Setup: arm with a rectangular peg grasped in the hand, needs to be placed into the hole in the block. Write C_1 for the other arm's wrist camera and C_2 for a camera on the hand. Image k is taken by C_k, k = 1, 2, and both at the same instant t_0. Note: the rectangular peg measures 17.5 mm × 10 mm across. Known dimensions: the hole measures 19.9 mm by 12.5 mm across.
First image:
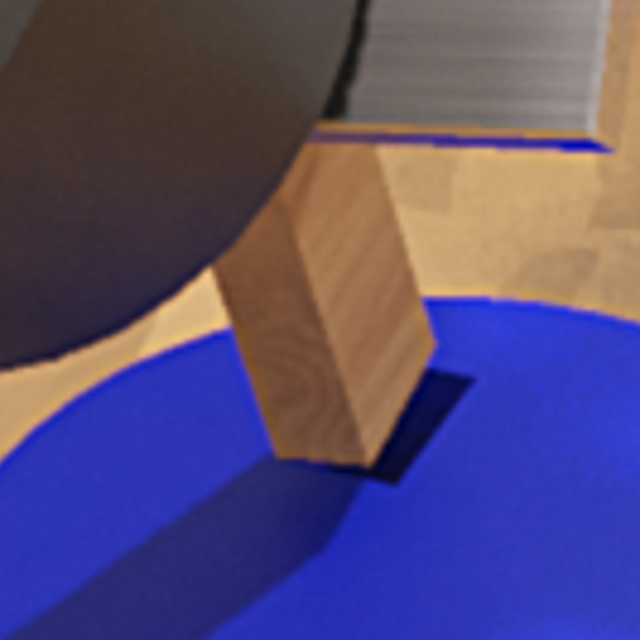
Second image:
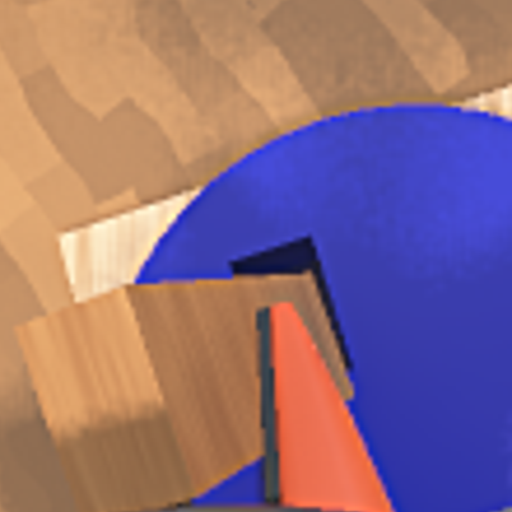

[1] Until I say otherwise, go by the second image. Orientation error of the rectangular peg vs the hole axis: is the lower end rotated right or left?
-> Right
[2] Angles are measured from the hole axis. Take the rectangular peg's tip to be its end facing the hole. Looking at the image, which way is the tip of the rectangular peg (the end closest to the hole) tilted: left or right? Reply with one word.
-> right
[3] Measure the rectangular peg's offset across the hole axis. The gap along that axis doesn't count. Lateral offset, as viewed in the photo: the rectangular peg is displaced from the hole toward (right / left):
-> Right
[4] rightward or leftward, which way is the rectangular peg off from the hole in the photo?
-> rightward
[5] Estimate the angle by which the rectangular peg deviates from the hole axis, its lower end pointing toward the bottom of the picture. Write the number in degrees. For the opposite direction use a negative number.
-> -10.8
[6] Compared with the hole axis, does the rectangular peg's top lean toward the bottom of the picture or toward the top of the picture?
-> Down
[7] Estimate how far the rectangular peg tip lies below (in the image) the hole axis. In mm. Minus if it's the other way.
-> 5.3
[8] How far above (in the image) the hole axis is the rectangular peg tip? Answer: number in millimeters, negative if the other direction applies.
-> -5.3
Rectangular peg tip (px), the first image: x=356, y=400
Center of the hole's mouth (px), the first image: x=379, y=418
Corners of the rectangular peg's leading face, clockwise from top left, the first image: x=343, y=339, x=436, y=345, x=369, y=465, x=275, y=456
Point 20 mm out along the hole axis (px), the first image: x=371, y=247
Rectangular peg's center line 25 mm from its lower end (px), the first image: x=291, y=198
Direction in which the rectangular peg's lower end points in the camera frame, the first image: [0.27, 0.72, 0.64]
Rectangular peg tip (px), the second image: x=298, y=346
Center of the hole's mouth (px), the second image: x=290, y=314
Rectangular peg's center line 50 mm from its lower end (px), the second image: x=188, y=383
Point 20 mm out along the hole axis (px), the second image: x=270, y=291
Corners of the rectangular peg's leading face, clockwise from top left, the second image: x=243, y=298, x=311, y=272, x=354, y=395, x=286, y=419
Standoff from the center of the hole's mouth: 5.8 mm
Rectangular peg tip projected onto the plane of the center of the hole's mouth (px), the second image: x=303, y=351
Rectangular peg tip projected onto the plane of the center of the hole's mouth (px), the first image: x=359, y=449
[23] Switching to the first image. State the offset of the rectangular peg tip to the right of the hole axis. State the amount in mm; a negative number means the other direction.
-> -2.2
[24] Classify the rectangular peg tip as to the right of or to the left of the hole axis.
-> Left
